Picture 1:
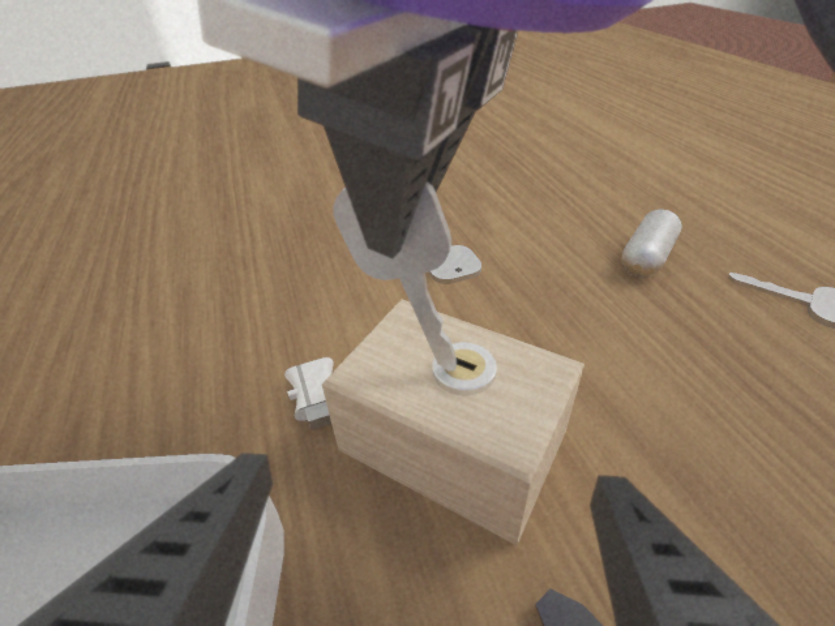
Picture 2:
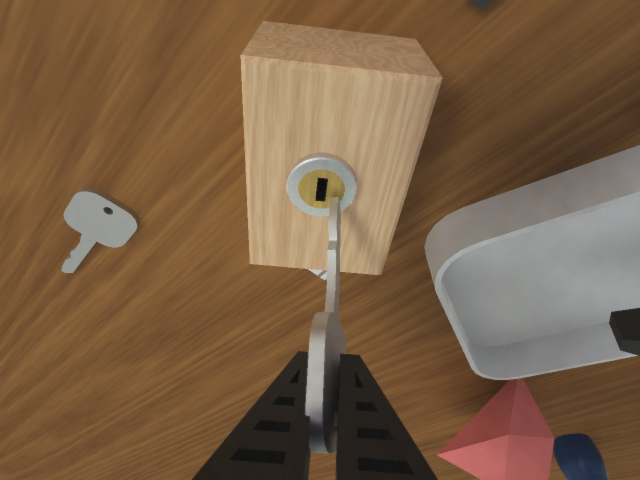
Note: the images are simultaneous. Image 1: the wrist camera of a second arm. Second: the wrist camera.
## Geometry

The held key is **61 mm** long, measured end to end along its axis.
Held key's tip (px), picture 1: [452, 368]
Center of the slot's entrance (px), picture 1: [464, 364]
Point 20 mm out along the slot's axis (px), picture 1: [466, 315]
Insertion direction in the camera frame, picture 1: [0.04, 0.75, 0.66]
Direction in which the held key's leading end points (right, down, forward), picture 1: [0.36, 0.80, 0.48]
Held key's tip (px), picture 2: [335, 199]
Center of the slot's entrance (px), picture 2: [321, 189]
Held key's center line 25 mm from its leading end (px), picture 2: [332, 283]
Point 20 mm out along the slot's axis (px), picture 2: [319, 237]
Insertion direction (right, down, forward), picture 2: [0.02, -0.67, 0.75]
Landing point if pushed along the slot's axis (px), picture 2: [335, 197]
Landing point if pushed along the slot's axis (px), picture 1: [452, 370]

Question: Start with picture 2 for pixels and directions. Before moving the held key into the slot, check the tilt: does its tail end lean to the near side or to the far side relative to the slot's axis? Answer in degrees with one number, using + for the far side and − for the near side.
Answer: 21

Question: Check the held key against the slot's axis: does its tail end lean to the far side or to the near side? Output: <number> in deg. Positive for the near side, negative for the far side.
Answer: -21

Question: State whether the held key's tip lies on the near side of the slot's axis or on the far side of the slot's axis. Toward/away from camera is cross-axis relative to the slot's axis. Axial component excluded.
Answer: Far side

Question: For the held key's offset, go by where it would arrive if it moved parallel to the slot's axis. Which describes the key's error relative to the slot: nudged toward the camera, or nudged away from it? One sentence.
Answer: It's nudged away from the camera.

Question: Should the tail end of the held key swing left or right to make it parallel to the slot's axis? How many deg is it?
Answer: Right, 1 degree

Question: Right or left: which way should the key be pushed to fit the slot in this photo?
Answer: It should be pushed to the left.

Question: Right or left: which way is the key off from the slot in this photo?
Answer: It's off to the right.

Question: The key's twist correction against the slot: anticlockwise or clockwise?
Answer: The twist correction is clockwise.

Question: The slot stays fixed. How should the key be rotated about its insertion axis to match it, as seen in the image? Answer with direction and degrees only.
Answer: clockwise 18 degrees

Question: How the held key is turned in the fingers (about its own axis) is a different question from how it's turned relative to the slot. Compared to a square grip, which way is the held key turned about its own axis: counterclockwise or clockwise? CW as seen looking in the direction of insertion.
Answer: Counterclockwise
